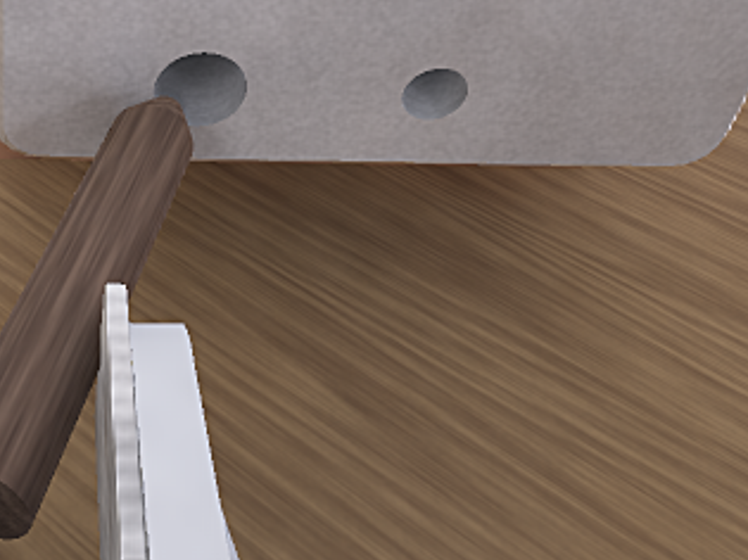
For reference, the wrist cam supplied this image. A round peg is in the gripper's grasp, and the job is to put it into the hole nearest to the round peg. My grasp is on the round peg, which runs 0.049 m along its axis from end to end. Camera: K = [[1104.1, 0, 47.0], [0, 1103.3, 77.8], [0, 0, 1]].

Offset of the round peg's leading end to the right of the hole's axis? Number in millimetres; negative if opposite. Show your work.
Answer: Tip at [167, 109], hole at [200, 90]
Gap along the axis ≈ 0.8 mm
Pushed straight in, it lands at [166, 104]
Its miss has a component of 35.6 px to the left
Scale that way ≈ 9.52 px/mm
Offset = 35.6 / 9.52 = 3.7 mm
Final answer: -3.7
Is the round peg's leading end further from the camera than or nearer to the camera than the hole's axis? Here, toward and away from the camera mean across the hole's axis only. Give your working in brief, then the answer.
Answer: Tip at [167, 109], hole at [200, 90]
Gap along the axis ≈ 0.8 mm
Pushed straight in, it lands at [166, 104]
Its miss has a component of 8.5 px further from the camera
Scale that way ≈ 7.4 px/mm
Offset = 8.5 / 7.4 = 1.1 mm
Final answer: Further
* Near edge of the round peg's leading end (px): [165, 95]
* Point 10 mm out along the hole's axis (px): [211, 152]
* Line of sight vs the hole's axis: 38°
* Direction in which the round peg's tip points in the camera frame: [0.37, -0.57, 0.74]
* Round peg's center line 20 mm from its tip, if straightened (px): [186, 245]
